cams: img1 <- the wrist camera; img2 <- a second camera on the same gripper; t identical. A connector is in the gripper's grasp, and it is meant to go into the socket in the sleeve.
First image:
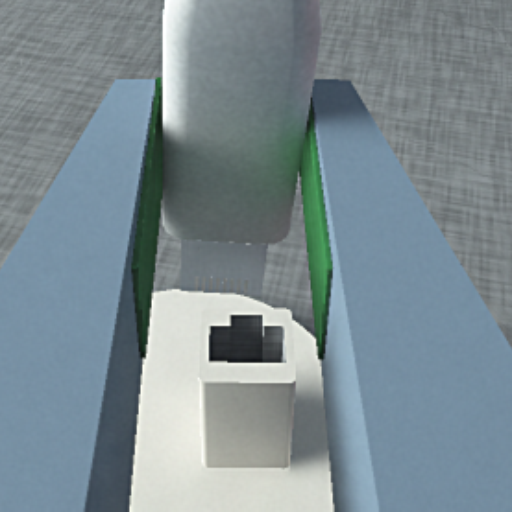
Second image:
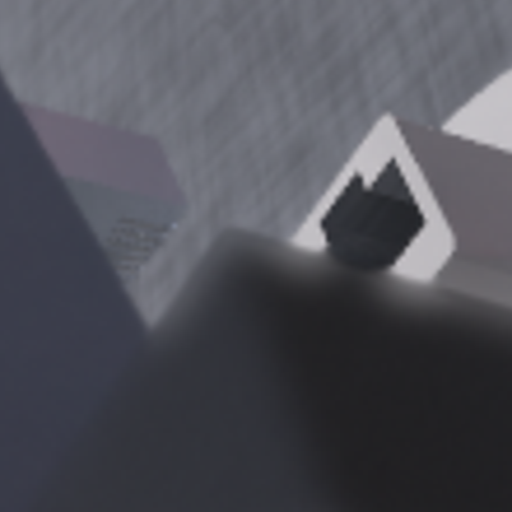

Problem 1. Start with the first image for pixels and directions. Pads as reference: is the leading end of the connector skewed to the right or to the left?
Left
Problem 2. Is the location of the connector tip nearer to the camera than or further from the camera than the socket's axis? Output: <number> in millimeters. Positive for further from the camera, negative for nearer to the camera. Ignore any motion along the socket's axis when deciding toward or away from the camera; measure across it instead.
0
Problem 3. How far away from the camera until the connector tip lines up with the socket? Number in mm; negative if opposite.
0
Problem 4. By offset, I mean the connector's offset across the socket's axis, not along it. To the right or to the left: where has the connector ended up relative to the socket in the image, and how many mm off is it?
To the left, 4 mm
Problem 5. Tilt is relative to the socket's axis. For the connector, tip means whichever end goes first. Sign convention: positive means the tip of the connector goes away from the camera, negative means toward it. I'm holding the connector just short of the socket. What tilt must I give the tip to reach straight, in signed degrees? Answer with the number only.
-7
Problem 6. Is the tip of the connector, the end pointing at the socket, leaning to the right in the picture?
No
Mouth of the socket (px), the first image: (247, 343)
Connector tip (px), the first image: (221, 274)
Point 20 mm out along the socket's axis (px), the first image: (248, 253)
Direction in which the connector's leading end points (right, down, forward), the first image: [-0.04, 0.75, 0.66]
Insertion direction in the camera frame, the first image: [0.01, 0.83, 0.56]
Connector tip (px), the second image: (131, 232)
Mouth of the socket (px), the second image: (362, 250)
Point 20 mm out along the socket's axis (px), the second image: (97, 173)
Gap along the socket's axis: 15 mm
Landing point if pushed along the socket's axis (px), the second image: (331, 289)
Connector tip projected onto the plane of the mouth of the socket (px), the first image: (221, 343)
